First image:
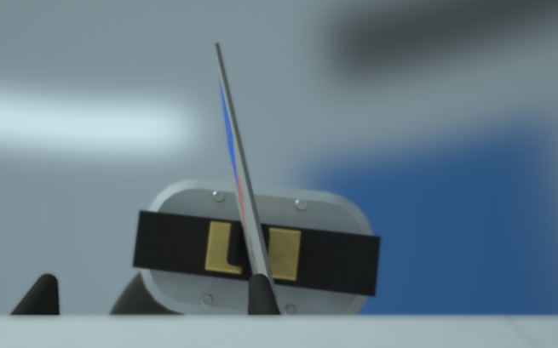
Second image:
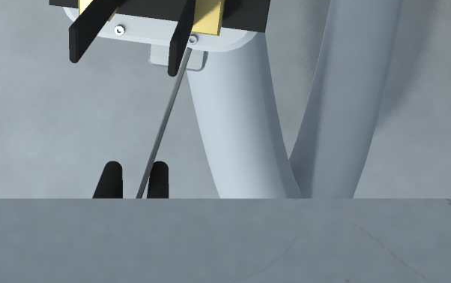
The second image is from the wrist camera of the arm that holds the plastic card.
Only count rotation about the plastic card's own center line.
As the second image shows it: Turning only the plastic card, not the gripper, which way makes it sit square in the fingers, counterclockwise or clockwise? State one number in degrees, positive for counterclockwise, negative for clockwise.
19
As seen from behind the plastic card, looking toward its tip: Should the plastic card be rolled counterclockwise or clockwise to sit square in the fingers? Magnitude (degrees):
counterclockwise, 19°
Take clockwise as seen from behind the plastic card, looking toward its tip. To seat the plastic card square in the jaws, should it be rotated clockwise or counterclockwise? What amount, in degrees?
counterclockwise, 19°
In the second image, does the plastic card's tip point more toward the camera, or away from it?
away
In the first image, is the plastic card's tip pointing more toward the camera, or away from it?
toward
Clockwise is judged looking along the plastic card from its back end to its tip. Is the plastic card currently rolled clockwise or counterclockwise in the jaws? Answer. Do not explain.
clockwise
